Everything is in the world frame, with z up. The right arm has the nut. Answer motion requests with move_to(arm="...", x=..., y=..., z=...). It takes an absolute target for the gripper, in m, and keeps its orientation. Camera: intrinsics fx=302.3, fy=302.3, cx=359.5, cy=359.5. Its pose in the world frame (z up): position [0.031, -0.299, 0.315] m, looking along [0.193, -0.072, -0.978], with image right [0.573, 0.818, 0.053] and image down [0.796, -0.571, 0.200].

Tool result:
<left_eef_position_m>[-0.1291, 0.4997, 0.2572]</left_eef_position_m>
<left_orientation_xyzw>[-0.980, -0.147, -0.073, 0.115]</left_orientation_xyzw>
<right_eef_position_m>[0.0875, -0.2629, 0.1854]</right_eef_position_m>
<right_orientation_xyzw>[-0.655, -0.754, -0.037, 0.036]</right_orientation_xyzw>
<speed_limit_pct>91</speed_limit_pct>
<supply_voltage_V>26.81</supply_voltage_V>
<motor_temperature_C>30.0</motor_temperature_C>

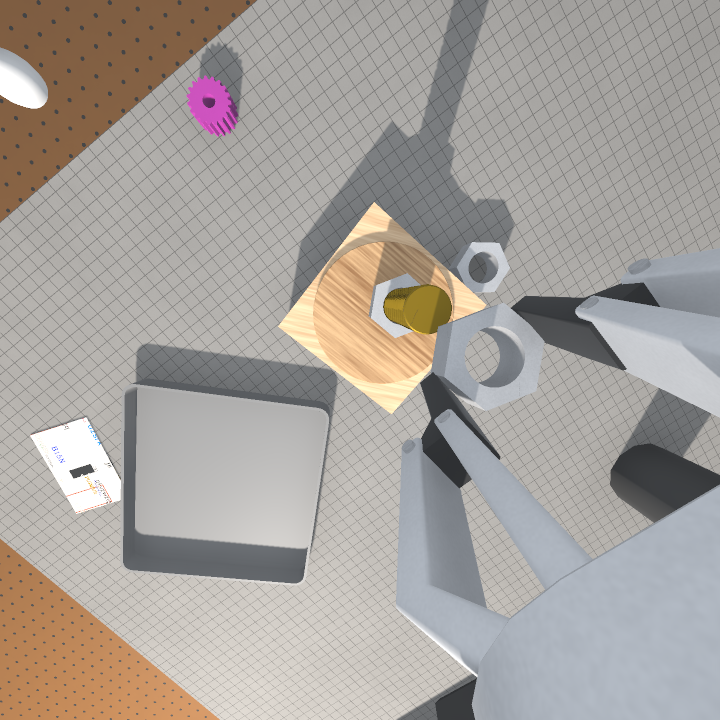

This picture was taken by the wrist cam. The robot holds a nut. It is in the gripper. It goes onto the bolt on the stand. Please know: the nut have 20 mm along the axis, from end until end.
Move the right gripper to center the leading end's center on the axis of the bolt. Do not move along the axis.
move_to(arm="right", x=0.0574, y=-0.2684, z=0.1854)
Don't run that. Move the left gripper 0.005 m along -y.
move_to(arm="left", x=-0.1291, y=0.4947, z=0.2572)
